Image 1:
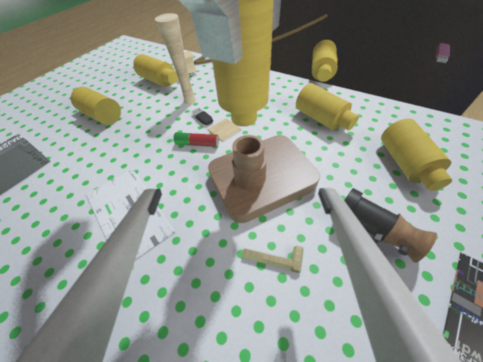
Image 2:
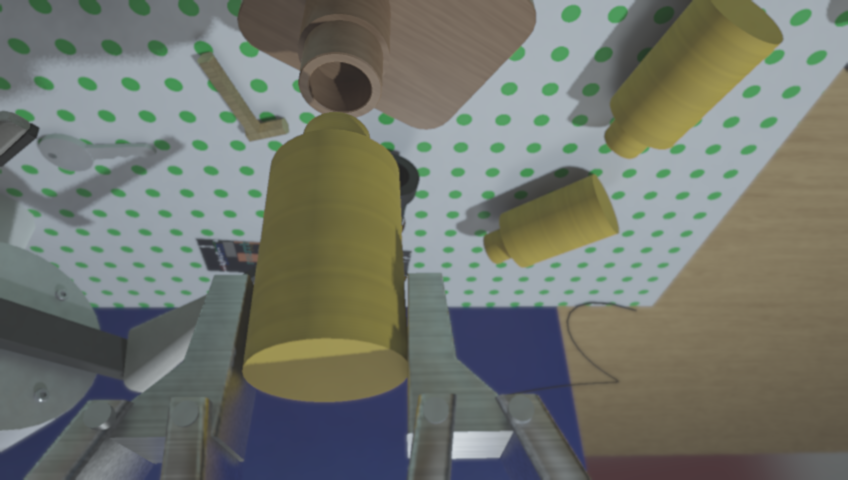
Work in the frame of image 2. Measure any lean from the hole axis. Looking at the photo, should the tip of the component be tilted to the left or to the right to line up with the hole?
To the right.
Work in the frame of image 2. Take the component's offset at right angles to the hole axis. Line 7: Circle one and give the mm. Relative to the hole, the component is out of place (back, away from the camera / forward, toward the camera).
Forward, toward the camera, 2.8 mm
